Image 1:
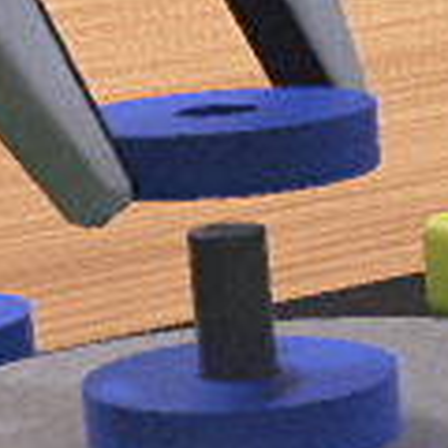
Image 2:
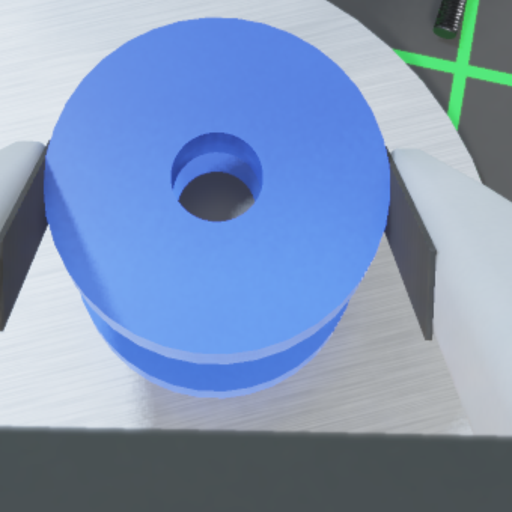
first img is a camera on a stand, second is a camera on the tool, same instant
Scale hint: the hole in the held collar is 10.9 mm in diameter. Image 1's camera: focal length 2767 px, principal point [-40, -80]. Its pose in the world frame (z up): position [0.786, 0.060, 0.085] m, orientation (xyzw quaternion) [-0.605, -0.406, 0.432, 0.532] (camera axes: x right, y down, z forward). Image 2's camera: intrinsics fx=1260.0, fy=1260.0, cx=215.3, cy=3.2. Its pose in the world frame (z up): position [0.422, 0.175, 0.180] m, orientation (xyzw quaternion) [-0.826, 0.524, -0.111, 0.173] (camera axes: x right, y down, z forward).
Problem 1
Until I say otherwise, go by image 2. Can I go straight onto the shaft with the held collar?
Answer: Yes. It's lined up and straight, so guide it straight on.
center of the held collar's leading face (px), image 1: [221, 173]
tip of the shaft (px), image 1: [226, 229]
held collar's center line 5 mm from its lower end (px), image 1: [217, 134]
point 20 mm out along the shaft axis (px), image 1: [212, 74]
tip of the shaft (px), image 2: [216, 209]
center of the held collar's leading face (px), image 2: [217, 194]
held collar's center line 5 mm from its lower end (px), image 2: [216, 183]
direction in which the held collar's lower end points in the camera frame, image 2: [0.00, 0.40, 0.91]
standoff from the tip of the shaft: 7.3 mm
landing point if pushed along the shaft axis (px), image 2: [216, 209]
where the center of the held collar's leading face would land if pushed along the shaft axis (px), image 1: [225, 229]
